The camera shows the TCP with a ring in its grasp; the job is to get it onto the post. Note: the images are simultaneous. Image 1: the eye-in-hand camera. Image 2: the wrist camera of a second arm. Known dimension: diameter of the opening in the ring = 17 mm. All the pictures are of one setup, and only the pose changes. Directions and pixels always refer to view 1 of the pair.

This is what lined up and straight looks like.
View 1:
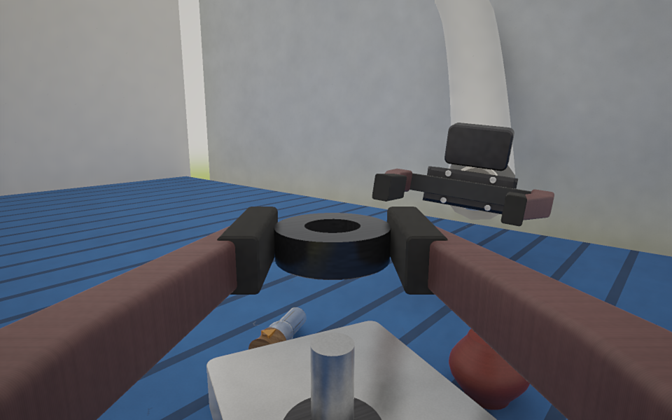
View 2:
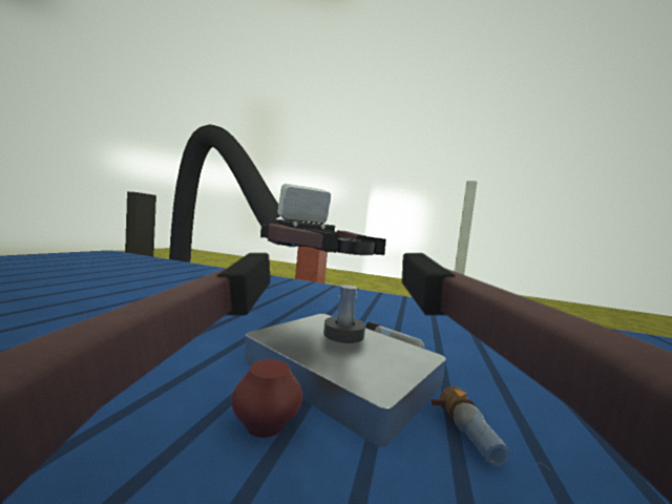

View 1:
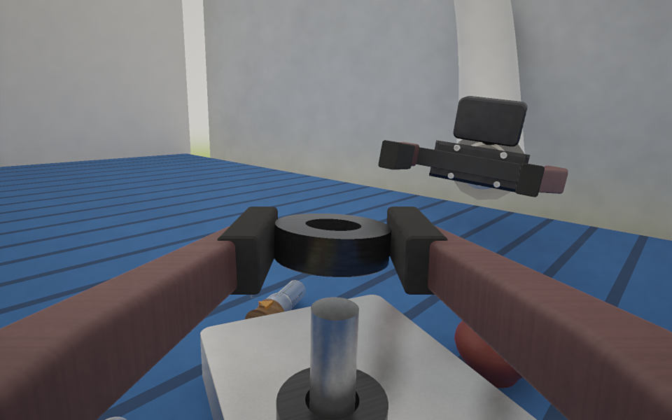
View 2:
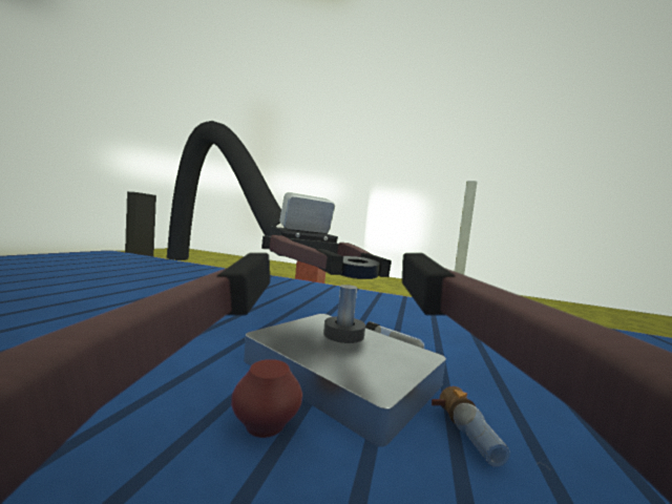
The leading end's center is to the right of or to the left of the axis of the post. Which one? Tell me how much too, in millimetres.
1.5 mm left
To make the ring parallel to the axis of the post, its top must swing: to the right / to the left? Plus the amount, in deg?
2° left
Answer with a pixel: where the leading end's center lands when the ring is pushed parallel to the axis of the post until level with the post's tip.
(330, 296)
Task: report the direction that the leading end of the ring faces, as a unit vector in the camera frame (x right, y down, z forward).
[-0.06, 0.98, 0.16]

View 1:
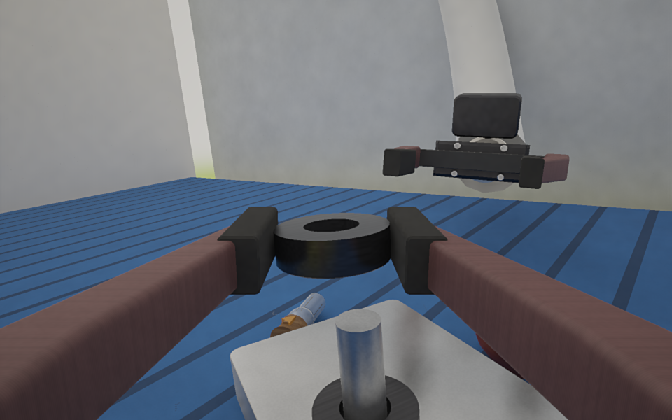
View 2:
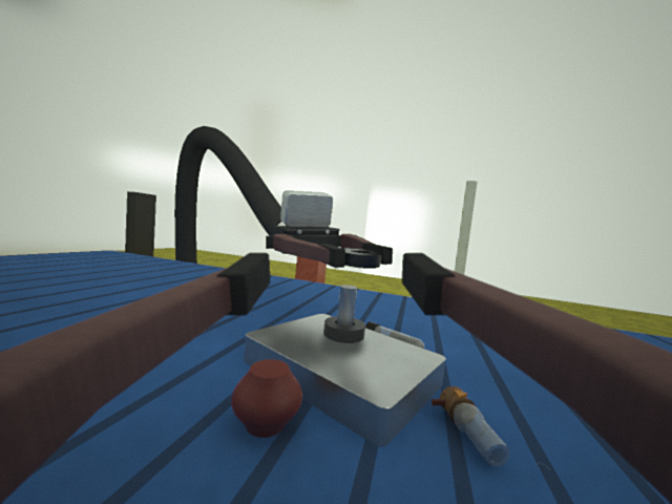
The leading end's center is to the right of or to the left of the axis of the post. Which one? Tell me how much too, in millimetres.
5.9 mm left
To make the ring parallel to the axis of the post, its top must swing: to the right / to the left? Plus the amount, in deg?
1° left
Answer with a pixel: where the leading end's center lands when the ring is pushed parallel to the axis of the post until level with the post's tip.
(338, 316)
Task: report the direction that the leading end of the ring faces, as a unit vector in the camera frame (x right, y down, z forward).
[0.06, 0.98, 0.18]
